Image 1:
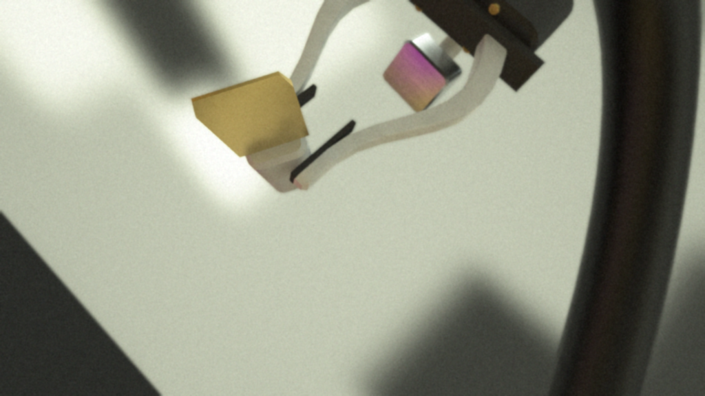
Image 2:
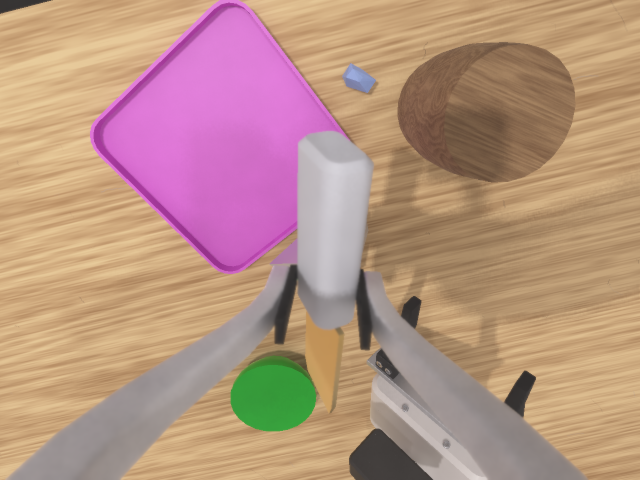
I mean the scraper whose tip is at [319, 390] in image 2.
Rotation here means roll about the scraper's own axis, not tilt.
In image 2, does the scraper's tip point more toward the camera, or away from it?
Away

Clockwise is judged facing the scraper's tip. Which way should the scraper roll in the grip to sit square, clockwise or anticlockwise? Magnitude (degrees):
28° anticlockwise

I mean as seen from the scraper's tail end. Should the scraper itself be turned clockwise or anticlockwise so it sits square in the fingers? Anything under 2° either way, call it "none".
Clockwise

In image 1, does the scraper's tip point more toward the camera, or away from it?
Toward
